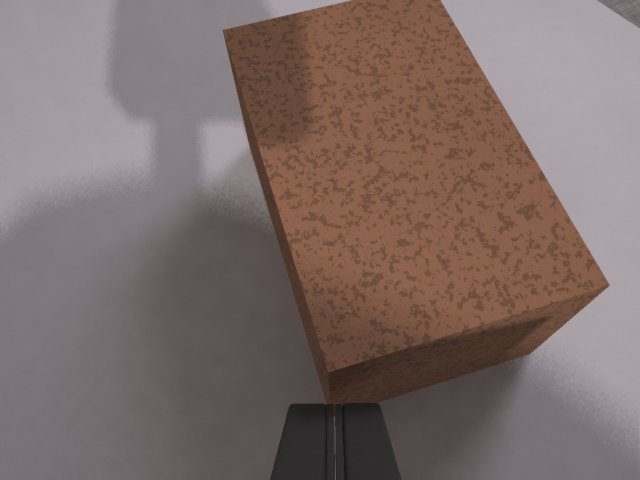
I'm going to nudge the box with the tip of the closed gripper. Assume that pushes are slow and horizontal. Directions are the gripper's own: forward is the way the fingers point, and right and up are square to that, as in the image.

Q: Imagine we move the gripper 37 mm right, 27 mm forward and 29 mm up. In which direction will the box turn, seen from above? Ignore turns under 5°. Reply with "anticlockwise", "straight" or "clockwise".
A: anticlockwise

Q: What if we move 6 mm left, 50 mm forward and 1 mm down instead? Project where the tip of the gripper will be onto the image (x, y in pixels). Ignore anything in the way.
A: (315, 329)

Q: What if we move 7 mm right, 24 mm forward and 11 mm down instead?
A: (359, 403)
